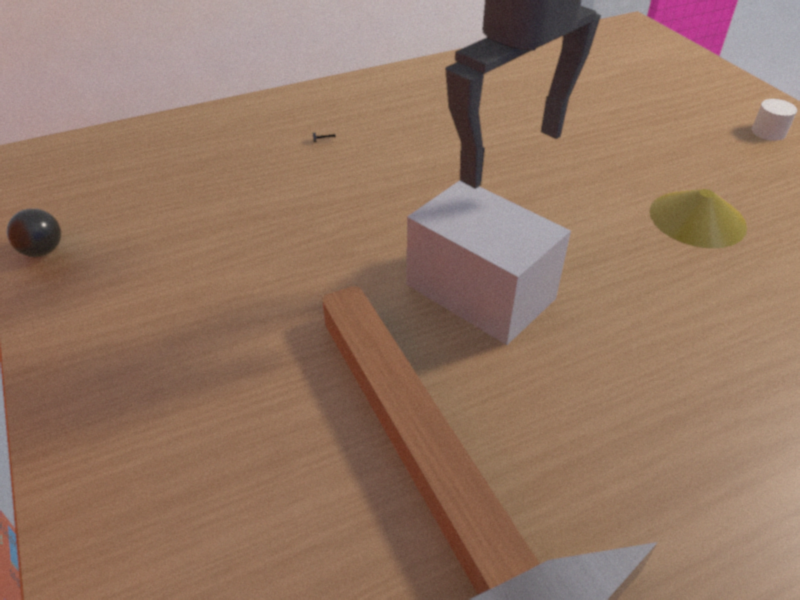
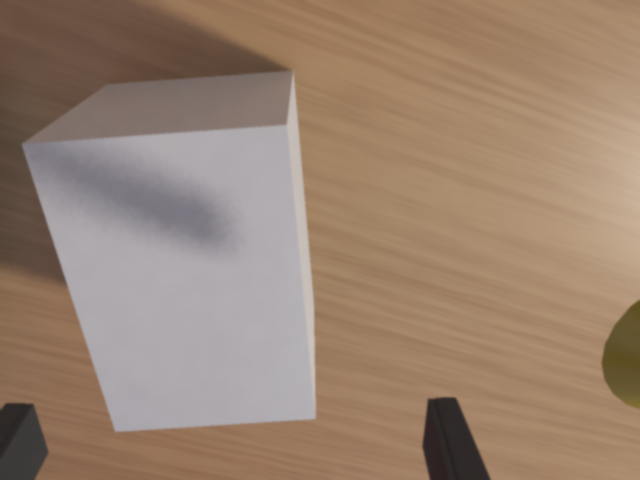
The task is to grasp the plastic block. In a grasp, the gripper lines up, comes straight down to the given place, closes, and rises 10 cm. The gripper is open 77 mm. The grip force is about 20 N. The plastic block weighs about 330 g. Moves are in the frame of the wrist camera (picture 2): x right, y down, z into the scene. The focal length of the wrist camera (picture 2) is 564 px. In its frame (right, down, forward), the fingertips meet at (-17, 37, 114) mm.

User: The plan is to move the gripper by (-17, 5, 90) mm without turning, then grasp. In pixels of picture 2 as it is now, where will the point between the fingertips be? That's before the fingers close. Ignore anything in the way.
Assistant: (224, 355)

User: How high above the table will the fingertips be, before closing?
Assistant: 31 mm

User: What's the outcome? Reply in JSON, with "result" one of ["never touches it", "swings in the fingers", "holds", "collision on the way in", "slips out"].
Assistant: {"result": "holds"}
